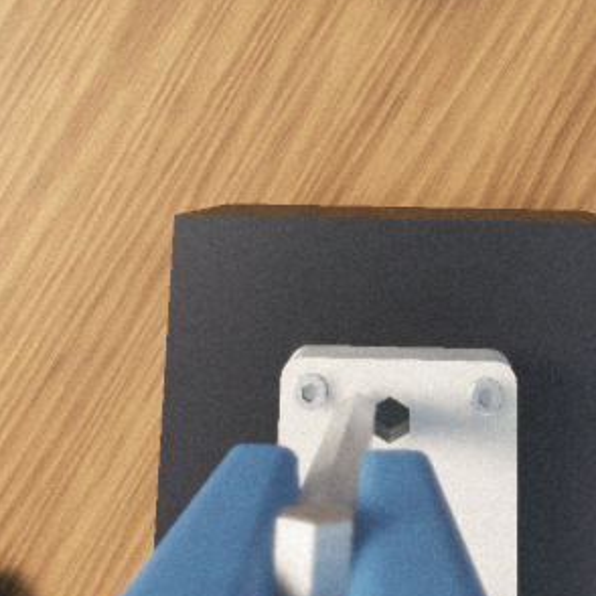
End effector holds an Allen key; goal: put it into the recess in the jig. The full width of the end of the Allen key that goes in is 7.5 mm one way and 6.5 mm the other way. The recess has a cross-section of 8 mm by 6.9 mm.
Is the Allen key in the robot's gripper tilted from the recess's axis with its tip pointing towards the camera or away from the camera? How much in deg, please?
Away, 6°
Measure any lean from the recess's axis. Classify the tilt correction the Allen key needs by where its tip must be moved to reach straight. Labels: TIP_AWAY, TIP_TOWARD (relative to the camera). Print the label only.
TIP_TOWARD
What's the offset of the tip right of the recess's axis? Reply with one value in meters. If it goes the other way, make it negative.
-0.0059
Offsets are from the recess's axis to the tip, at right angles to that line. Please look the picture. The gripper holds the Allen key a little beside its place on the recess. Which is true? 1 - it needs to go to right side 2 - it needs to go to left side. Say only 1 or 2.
1
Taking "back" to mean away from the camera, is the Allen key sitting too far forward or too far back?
too far forward
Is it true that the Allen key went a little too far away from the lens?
No
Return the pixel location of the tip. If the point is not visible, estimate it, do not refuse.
x=356, y=414
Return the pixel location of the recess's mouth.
x=389, y=420
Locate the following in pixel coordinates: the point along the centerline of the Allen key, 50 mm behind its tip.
x=335, y=486
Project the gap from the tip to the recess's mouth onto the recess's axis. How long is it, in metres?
0.0023 m
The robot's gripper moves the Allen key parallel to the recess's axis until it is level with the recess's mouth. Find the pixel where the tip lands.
x=357, y=410
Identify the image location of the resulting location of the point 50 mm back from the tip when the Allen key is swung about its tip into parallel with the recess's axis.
x=328, y=534
